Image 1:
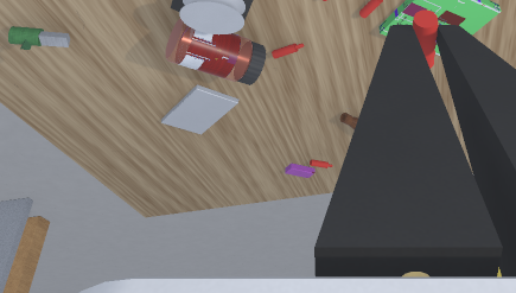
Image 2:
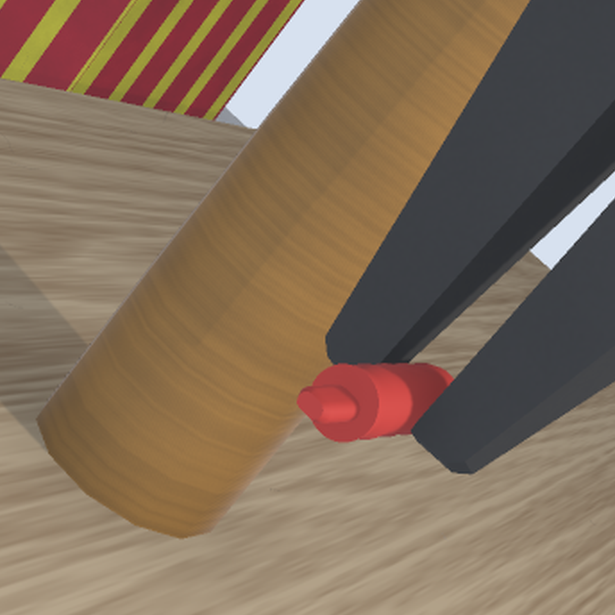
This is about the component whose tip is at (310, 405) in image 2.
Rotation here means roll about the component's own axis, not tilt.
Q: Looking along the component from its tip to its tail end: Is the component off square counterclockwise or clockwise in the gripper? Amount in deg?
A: 4° clockwise

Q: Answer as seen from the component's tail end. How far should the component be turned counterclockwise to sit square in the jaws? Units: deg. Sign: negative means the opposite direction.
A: -4

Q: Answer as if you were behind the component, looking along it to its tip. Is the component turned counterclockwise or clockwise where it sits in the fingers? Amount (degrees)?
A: 4° counterclockwise
